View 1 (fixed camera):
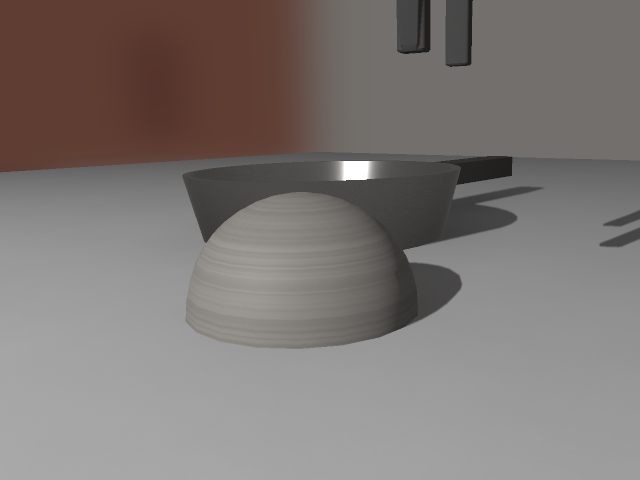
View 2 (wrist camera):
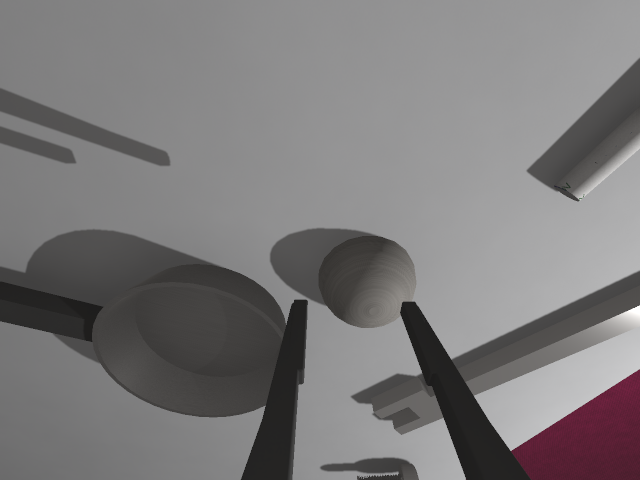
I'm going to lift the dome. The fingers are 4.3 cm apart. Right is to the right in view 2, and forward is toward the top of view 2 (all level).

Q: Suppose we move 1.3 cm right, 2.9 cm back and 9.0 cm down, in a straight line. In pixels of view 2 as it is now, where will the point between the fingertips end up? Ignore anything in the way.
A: (355, 257)

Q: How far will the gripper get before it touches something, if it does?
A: About 4.9 cm

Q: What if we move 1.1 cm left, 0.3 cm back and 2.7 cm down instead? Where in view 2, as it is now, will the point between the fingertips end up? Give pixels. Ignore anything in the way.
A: (328, 277)

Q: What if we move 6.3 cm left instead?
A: (217, 306)

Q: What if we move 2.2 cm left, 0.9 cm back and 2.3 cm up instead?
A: (304, 364)

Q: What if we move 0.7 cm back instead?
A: (353, 318)

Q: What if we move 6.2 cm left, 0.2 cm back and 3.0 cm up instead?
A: (194, 364)

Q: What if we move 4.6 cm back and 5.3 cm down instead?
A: (342, 305)

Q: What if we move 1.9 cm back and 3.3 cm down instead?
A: (346, 293)
